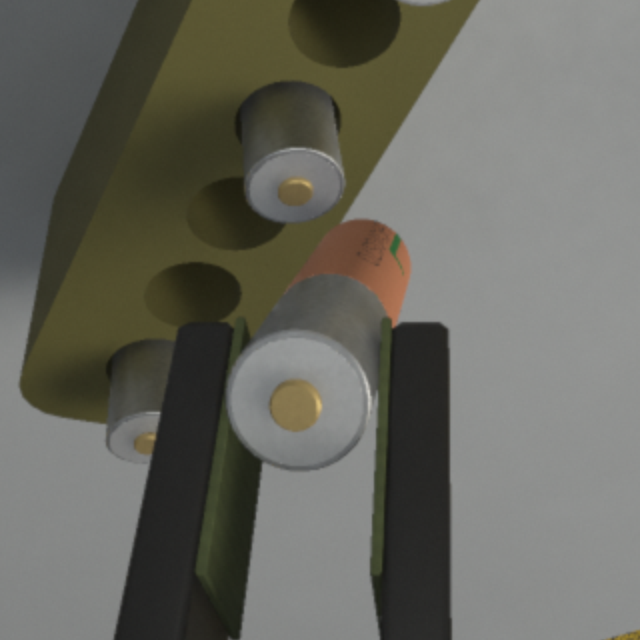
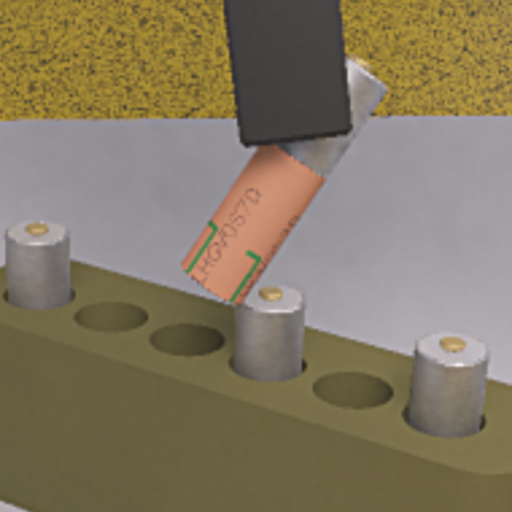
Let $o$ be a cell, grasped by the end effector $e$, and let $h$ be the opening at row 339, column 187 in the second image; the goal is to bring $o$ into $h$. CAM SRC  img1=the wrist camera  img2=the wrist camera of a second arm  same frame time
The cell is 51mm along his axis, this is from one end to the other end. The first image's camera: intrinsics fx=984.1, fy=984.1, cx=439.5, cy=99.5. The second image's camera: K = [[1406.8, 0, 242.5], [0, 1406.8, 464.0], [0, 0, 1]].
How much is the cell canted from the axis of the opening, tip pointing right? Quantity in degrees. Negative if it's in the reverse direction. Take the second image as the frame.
-32
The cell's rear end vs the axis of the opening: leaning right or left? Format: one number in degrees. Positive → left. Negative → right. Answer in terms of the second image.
-32
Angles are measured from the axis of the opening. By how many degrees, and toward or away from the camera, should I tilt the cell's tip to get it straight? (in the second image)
12 degrees, away from the camera.
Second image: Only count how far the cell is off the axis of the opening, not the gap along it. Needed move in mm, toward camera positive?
-18.7 mm
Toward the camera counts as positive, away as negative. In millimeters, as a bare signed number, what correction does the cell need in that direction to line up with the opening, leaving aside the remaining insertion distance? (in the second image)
-18.7
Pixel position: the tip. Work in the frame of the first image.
(362, 265)
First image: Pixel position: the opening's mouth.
(238, 214)
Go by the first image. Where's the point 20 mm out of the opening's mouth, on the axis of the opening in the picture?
(241, 306)
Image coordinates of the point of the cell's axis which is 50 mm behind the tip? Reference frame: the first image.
(296, 402)
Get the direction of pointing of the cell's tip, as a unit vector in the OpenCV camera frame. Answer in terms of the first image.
[0.05, -0.10, 0.99]
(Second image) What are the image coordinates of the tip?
(210, 285)
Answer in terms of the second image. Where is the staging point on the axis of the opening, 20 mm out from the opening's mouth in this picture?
(188, 252)
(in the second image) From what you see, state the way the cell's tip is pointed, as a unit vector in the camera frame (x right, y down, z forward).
[-0.56, 0.79, 0.25]
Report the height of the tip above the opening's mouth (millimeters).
20.6 mm
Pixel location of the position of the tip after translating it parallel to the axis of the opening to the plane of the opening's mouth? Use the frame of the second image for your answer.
(208, 379)
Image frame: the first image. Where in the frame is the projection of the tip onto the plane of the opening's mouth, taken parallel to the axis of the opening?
(347, 174)
